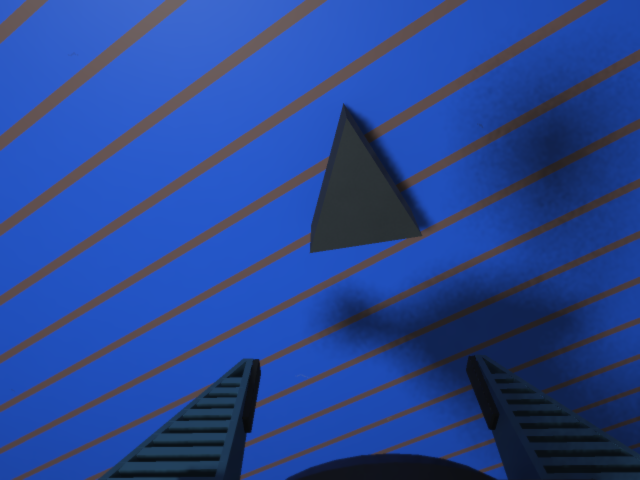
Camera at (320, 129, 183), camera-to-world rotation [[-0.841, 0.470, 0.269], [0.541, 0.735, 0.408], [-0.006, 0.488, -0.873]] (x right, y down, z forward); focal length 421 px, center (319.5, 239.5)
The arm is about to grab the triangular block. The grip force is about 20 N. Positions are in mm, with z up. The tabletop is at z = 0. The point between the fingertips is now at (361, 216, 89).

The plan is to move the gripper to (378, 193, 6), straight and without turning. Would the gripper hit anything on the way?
Yes.
